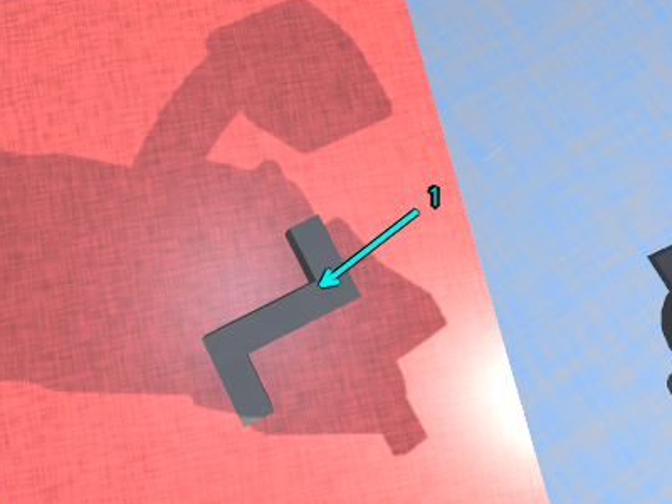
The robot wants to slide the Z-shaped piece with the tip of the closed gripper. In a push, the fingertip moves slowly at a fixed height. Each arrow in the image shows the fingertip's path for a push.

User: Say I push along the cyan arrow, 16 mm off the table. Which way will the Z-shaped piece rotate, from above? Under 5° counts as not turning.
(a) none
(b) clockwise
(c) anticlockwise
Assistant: a

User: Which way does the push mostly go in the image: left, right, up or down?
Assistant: left

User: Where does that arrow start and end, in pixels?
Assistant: From [416, 212] to [322, 284]
